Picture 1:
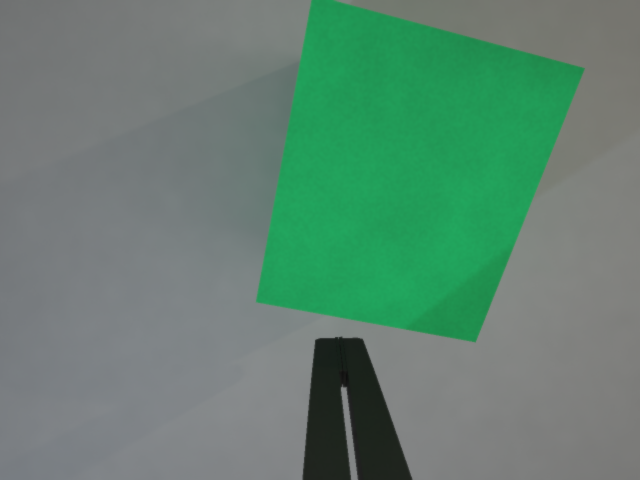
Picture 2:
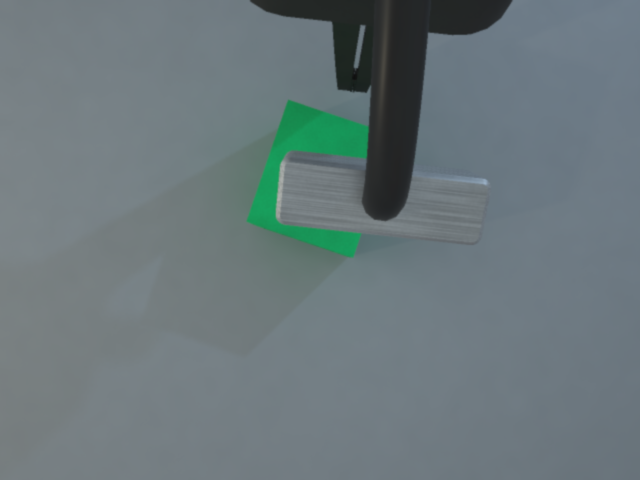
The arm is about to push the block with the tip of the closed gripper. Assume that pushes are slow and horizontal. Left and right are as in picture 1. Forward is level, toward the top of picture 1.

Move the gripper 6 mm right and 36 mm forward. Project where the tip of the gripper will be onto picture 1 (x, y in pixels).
(358, 248)

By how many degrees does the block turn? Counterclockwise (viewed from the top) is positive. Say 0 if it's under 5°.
0

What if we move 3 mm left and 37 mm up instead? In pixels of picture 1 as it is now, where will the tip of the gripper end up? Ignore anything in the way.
(337, 430)

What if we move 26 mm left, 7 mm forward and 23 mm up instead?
(253, 372)

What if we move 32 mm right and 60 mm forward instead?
(446, 171)
